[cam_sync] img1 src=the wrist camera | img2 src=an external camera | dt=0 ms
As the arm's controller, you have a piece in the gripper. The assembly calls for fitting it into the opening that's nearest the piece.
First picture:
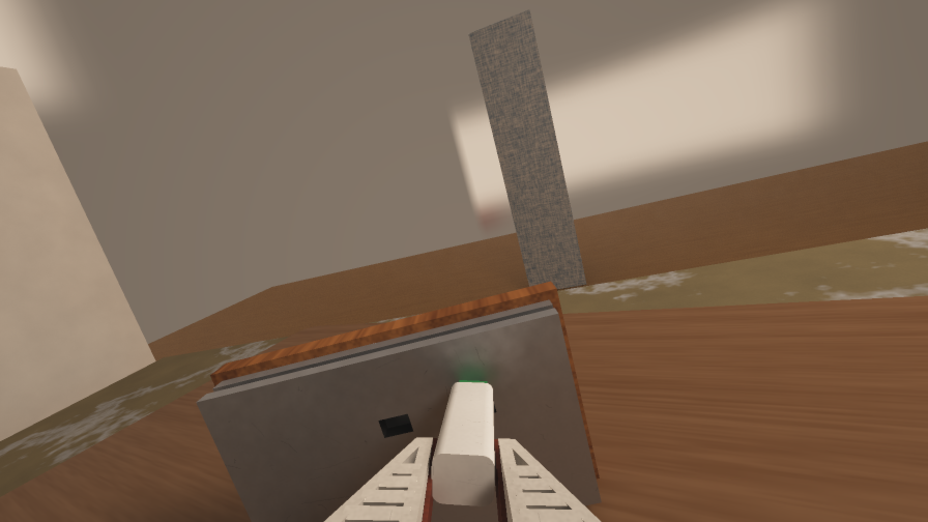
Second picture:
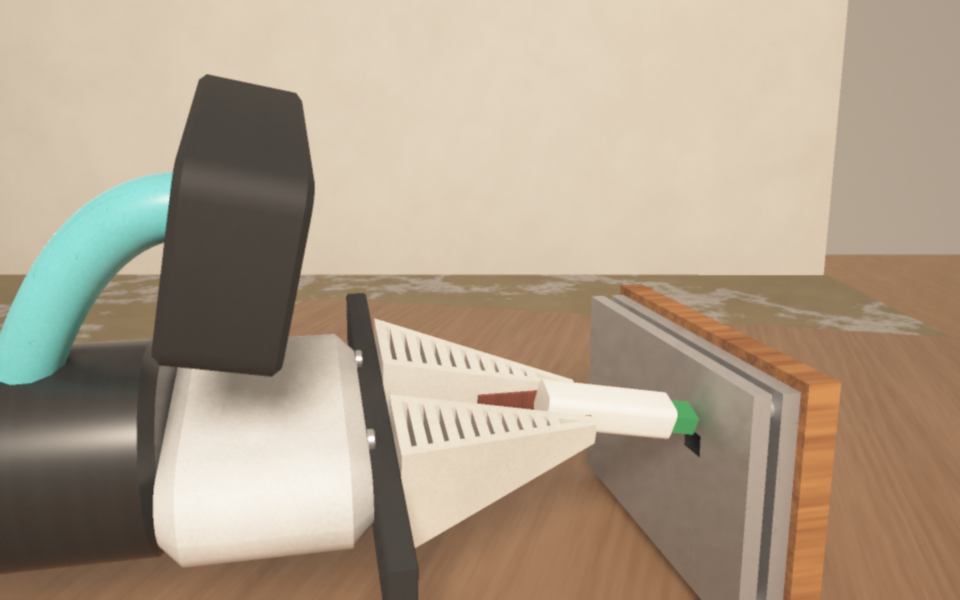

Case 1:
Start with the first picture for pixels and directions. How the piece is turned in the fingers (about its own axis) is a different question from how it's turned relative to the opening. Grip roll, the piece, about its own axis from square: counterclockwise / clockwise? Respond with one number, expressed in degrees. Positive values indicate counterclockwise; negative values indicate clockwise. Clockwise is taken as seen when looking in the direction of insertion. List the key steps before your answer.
Across its leading end, its midline runs from (460, 388) to (486, 389)
Square in the fingers, that would run from (460, 388) to (486, 389)
So it's rolled about 0°
So: 0
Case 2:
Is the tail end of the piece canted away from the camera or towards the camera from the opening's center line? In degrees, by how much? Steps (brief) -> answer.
If it were straight, the piece would be seen about 31° from end-on
It's seen about 21° from end-on
Its tail end leans 31 - 21 = 10° towards the camera, so its leading end points away from the camera
So: Towards, 10 deg
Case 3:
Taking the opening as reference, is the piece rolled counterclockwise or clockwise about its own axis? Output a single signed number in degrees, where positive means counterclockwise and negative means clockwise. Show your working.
Across its leading end, its midline runs from (460, 388) to (486, 389)
Matched to the opening, that would run from (460, 391) to (486, 385)
So it's rolled about 16° clockwise
So: -16
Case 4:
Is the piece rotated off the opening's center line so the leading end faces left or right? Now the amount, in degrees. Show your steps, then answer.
Leading end at (473, 388)
30 mm back along its center line: (467, 443)
If it were straight, that would be at (475, 465)
The difference has a component of 7.3 px left
At about 4.73 px/mm, that's 7.3 / 4.73 = 1.5 mm
Its tail end leans asin(1.5 / 30) = 3° that way, so its leading end points right
So: Right, 3 deg
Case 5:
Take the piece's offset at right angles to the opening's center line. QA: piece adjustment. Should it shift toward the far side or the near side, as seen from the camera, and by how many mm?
Far side, 6.4 mm
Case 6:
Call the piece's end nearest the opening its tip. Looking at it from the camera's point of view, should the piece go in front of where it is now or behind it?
behind
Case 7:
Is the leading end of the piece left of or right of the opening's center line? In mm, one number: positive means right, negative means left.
-1.5
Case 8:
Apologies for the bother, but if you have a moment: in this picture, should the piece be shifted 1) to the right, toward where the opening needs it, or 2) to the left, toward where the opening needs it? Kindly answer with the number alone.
1
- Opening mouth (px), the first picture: (478, 406)
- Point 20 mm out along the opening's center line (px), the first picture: (481, 455)
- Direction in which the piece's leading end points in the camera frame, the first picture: [0.07, -0.05, 1.00]
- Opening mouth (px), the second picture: (692, 440)
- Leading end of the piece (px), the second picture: (690, 418)
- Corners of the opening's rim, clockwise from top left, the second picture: (685, 424), (700, 436), (699, 458), (684, 444)
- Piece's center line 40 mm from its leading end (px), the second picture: (551, 403)
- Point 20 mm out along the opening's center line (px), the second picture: (623, 447)
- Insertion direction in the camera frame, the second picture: [0.98, -0.05, 0.21]
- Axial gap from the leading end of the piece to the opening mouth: 0.8 mm
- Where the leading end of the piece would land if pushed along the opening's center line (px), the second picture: (693, 417)
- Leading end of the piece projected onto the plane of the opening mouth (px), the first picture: (473, 387)
